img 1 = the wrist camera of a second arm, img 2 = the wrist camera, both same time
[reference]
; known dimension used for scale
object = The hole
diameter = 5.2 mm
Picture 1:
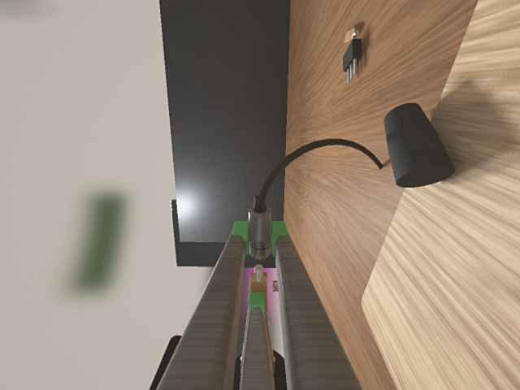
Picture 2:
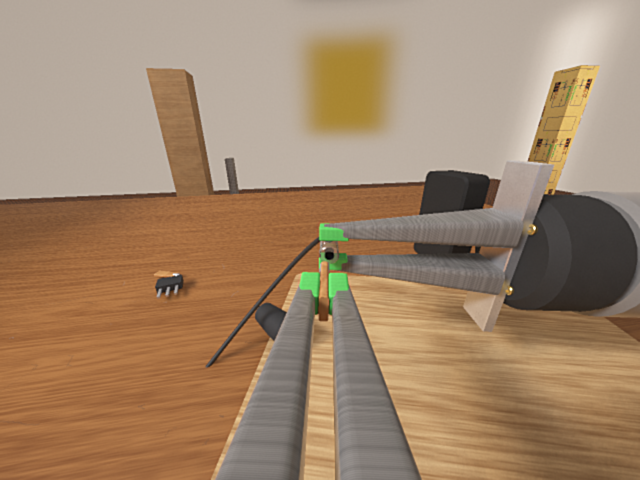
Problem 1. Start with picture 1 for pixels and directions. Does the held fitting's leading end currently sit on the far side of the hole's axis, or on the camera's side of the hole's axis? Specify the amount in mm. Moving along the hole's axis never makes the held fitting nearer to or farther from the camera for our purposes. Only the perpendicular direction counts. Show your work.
Picture 1: tip at (258, 267), hole at (259, 252)
Picture 2: tip at (324, 265), hole at (329, 255)
Let g be the gap along the axis, d the offset away from picture 1's camera, and s the offset to the right in picture 1
s ≈ -0.6 mm
In picture 1 it looks 7.3 mm out along the axis: 0.77 g - 0.64 d = 7.3
In picture 2 it looks -2.2 mm across the axis (right is positive): -1.0 d - 0.04 s = -2.2
Solving: g = 11.3 mm, d = 2.2 mm
Answer: far side, 2.2 mm
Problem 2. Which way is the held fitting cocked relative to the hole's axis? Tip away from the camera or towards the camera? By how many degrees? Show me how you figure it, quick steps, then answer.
Tip at (258, 267)
10 mm back along its center line: (258, 281)
If it were straight, that would be at (258, 281)
The difference has a component of 0.0 px away from the camera
At about 1.46 px/mm, that's 0.0 / 1.46 = 0.0 mm
Its rear end leans asin(0.0 / 10) = 0° that way
Answer: 0°
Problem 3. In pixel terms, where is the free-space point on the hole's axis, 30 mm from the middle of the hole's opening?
(259, 296)
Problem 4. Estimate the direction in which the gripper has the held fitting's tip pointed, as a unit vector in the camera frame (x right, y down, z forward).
[0.00, -0.92, -0.39]
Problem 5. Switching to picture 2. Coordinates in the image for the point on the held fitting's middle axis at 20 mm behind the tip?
(324, 289)
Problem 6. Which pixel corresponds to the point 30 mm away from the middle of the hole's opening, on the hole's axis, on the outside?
(329, 289)
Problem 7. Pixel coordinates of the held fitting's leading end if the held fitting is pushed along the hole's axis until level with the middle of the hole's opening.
(325, 254)
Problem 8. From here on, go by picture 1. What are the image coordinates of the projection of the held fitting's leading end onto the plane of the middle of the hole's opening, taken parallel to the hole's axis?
(258, 249)
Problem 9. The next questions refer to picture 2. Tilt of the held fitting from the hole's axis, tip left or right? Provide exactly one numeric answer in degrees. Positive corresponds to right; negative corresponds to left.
0
